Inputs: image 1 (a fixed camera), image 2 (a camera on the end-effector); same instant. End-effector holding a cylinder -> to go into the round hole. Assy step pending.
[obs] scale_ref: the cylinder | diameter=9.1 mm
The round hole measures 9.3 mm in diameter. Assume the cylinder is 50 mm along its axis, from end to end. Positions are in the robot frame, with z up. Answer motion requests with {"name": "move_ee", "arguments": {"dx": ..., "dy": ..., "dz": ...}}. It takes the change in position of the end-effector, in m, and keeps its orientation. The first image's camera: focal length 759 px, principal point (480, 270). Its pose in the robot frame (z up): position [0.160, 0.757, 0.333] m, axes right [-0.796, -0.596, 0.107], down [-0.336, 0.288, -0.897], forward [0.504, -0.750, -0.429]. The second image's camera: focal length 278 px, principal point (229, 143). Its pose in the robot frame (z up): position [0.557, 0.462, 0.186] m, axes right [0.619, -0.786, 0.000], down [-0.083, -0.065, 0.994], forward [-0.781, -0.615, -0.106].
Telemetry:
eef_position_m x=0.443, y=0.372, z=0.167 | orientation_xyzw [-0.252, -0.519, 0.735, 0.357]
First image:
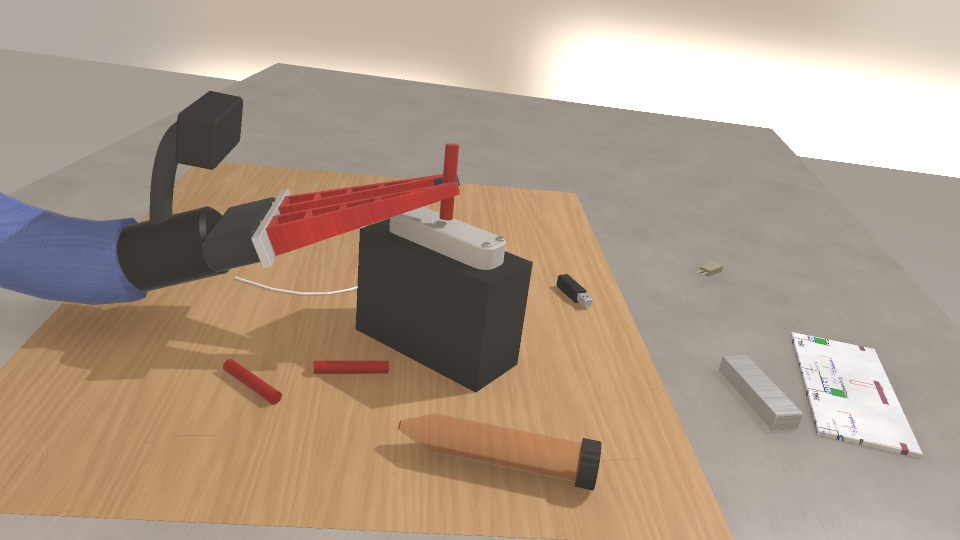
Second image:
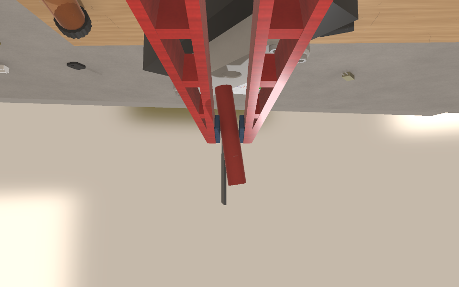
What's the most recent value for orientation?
[-0.252, -0.519, 0.735, 0.357]

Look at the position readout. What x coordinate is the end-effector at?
0.443
